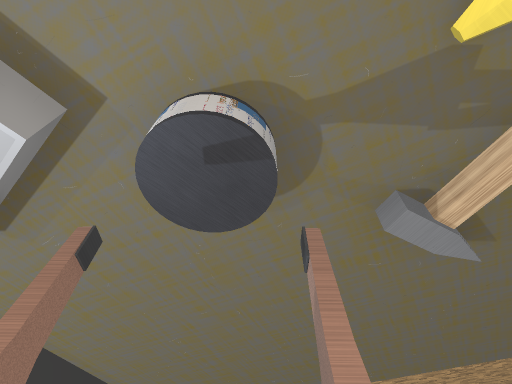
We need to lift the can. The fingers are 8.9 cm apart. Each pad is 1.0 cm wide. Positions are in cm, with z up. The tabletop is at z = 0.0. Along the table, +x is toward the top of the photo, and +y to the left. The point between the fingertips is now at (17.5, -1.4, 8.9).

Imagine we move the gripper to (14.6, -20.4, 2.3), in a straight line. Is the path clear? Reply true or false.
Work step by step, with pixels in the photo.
Path of the gripper's tip: (199, 234) to (506, 199)
Height above the table: 8.9 cm to 2.3 cm
Nothing is in the way.
Answer: true
